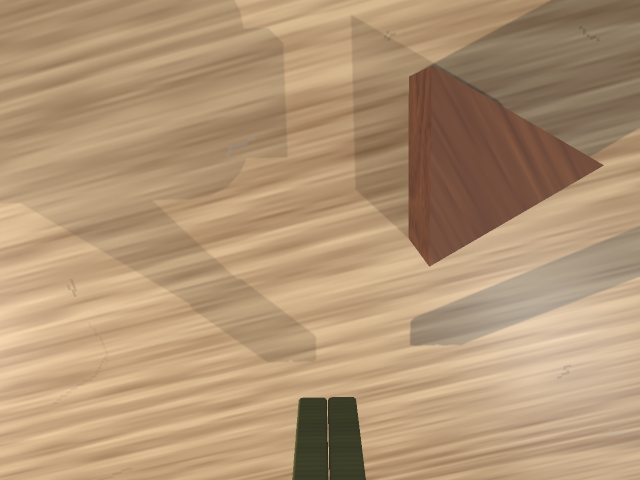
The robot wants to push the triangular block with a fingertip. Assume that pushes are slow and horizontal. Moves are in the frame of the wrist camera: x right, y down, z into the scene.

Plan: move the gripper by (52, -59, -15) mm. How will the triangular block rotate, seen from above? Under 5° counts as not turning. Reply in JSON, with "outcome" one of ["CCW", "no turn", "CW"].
{"outcome": "CCW"}

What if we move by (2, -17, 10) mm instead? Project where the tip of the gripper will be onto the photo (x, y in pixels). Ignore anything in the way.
(335, 332)

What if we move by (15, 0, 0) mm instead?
(392, 411)
